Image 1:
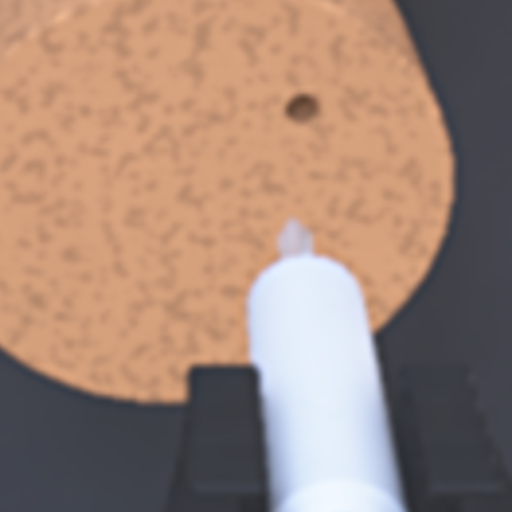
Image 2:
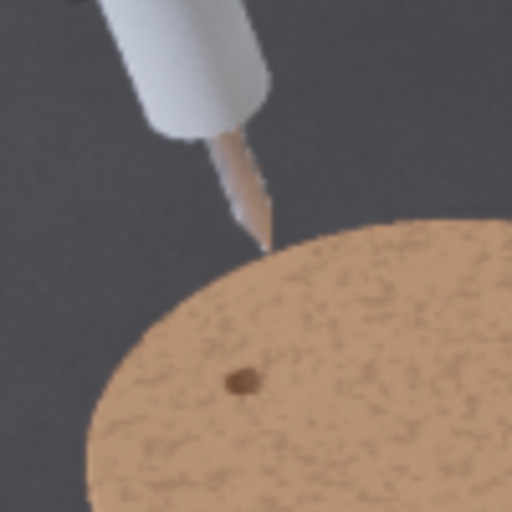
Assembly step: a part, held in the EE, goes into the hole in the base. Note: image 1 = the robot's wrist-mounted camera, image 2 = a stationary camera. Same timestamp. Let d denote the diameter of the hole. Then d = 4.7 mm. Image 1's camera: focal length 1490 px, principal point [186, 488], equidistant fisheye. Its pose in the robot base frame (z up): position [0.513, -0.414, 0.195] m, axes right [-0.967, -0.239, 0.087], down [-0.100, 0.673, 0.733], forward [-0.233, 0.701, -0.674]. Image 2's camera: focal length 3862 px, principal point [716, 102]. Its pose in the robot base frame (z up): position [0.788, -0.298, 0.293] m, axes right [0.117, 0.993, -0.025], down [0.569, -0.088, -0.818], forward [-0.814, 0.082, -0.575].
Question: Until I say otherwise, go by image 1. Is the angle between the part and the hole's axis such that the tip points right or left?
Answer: Right
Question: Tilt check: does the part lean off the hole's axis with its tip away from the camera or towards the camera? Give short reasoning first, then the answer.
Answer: If it were straight, the part would be seen about 38° from end-on
It's seen about 25° from end-on
Its tail end leans 38 - 25 = 13° towards the camera, so its tip points away from the camera
=> Away
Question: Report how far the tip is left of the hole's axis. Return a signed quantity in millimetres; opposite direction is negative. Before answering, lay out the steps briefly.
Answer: Tip at [292, 219], hole at [302, 108]
Gap along the axis ≈ 19.7 mm
Pushed straight in, it lands at [271, 131]
Its miss has a component of 35.7 px left
Scale that way ≈ 7.48 px/mm
Offset = 35.7 / 7.48 = 4.8 mm
=> +4.8
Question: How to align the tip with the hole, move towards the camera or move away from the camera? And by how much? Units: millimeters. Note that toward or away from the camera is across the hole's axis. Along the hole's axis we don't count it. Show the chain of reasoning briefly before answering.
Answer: Image 1: tip at [292, 219], hole at [302, 108]
Image 2: tip at [269, 250], hole at [244, 382]
Let g be the gap along the axis, d the offset away from image 1's camera, and s the offset to the right in image 1
s ≈ -4.8 mm
In image 1 it looks 13.0 mm out along the axis: 0.56 g + 0.83 d + 0.02 s = 13.0
In image 2 it looks 4.2 mm across the axis (right is positive): 0.91 d - 0.42 s = 4.2
Solving: g = 19.8 mm, d = 2.4 mm
=> Towards, 2.4 mm
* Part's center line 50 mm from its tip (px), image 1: [324, 442]
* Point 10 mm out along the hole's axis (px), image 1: [314, 150]
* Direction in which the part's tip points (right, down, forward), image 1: [0.00, -0.58, 0.81]
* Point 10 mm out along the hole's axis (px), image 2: [235, 309]
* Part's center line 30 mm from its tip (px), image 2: [188, 45]
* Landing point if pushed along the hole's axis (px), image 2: [286, 396]
